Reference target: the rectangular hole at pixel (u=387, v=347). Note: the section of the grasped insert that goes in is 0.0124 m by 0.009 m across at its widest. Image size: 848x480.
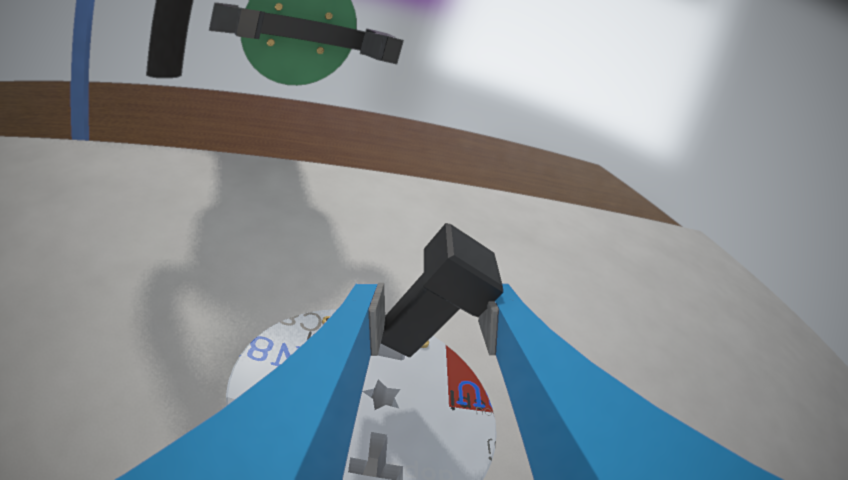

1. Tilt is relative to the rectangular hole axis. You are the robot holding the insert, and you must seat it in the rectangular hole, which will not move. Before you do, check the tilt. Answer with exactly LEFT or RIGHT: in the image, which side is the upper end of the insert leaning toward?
RIGHT
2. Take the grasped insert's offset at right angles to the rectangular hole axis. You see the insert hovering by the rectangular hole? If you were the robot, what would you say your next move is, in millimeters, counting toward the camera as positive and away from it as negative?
-13.8 mm
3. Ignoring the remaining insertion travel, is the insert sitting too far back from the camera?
No.
